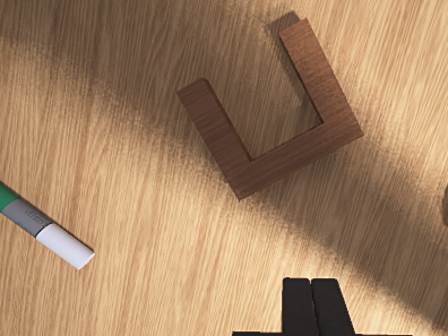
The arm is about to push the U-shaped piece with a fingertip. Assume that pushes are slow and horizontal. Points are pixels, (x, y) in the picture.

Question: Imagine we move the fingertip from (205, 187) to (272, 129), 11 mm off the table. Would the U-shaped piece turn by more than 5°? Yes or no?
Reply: No
